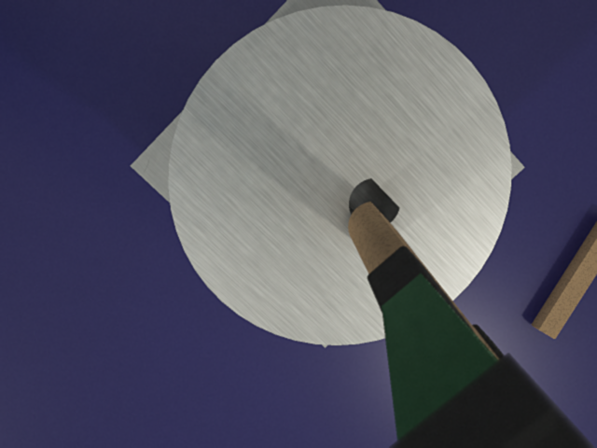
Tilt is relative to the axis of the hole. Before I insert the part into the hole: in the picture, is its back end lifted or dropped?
Dropped
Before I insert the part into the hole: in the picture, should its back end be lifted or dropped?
Lifted
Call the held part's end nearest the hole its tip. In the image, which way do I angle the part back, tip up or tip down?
Tip down
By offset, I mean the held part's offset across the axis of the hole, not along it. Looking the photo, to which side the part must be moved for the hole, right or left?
Right
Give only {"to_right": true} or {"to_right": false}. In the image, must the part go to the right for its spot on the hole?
{"to_right": true}
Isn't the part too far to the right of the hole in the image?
No
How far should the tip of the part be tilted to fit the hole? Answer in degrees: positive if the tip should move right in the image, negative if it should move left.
+2°
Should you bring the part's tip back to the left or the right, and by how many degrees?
The right, 2°
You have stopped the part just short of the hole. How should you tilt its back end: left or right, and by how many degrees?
Left, 2°
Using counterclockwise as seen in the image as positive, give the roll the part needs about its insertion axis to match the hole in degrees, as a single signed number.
2
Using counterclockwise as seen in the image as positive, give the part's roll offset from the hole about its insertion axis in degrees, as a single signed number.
-2
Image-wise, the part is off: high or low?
Low
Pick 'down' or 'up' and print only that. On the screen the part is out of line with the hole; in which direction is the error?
down
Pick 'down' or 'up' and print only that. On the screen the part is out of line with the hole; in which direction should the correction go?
up
